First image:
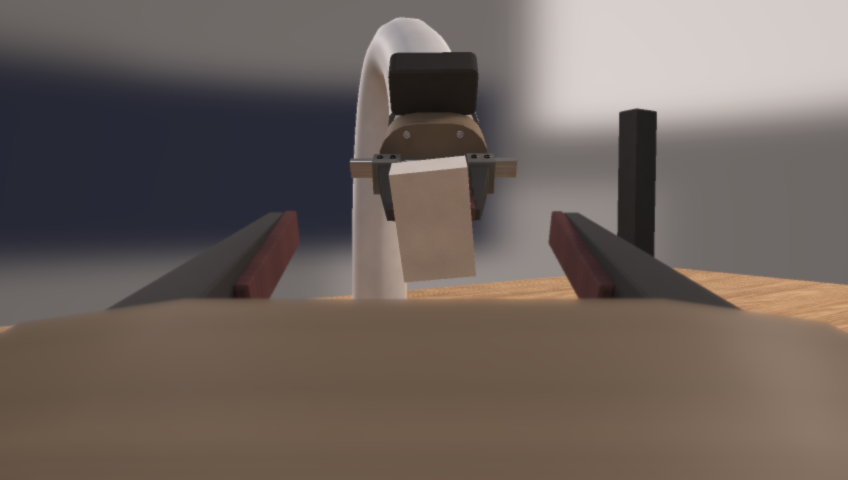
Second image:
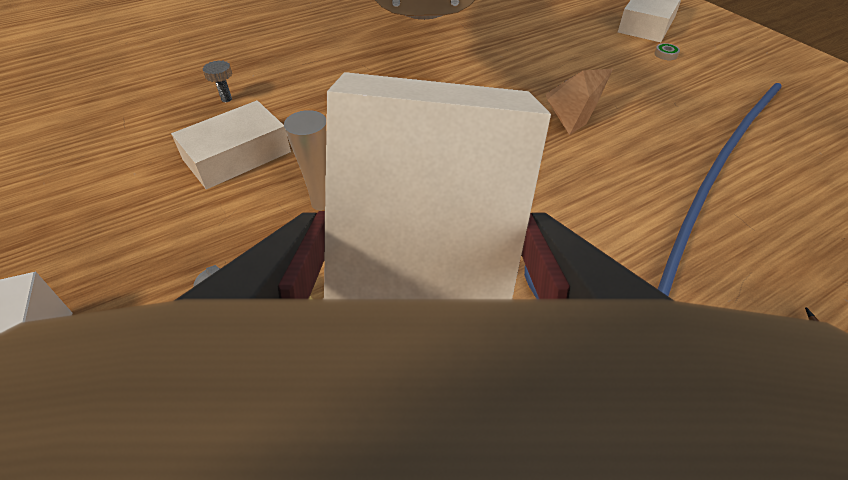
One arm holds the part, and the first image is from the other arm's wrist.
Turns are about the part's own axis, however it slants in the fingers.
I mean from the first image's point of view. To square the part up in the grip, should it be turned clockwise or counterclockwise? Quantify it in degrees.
6° clockwise
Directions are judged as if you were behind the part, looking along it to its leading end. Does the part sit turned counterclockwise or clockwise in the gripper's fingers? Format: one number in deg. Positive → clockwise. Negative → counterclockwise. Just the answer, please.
6
